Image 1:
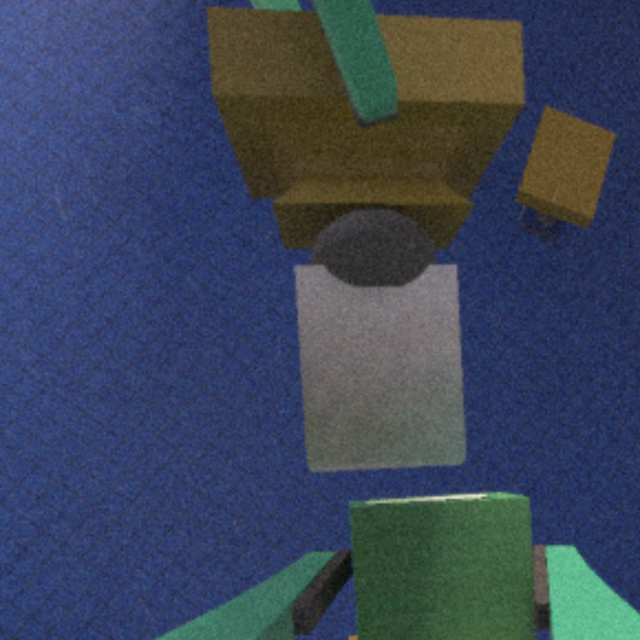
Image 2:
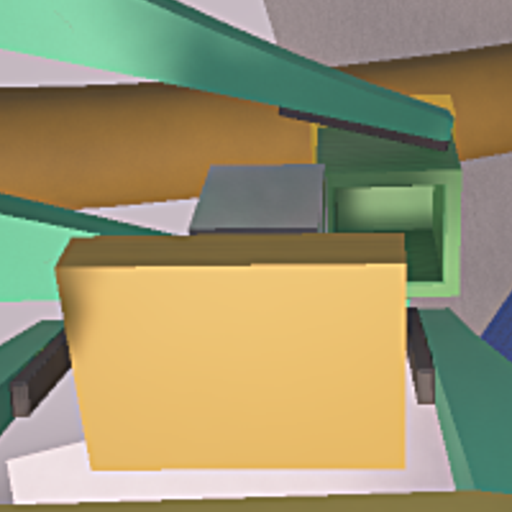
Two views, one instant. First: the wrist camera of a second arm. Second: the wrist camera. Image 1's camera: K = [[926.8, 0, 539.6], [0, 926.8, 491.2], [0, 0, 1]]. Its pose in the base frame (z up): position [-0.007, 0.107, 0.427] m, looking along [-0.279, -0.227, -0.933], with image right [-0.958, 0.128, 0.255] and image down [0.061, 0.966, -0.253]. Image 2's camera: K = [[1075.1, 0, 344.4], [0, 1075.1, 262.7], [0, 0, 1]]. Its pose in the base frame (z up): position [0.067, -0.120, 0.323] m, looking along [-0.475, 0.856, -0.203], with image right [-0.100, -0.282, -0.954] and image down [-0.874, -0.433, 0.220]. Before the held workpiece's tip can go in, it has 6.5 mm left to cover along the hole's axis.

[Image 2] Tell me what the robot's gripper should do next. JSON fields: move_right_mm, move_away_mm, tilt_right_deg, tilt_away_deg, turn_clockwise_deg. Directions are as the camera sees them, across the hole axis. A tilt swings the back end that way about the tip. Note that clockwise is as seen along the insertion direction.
{"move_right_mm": 23.6, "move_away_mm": 8.5, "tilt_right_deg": 2, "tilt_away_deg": 0, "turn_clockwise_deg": 0}
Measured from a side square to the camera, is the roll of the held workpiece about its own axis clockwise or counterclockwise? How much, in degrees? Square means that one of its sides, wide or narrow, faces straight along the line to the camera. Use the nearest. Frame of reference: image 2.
14 deg counterclockwise
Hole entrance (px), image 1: (433, 499)
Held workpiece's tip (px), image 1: (384, 464)
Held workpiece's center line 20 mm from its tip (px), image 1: (376, 331)
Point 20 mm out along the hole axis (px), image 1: (426, 386)
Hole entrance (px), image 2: (389, 237)
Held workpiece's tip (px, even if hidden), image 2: (271, 213)
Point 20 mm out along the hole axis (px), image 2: (394, 285)
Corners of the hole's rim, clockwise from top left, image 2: (334, 189), (444, 186), (442, 282), (337, 285)
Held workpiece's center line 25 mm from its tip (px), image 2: (258, 276)
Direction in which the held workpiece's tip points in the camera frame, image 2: [0.03, -0.48, 0.88]
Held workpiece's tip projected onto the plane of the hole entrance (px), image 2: (273, 199)
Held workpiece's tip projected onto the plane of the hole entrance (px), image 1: (387, 508)
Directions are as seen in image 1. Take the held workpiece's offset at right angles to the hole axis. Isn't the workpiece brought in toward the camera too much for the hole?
Yes
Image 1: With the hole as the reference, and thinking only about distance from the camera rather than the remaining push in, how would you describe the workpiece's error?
Closer to the camera than the target
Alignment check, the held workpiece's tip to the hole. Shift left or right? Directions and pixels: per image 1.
Right
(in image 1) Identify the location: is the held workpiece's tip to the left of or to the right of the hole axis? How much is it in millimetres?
7.5 mm left
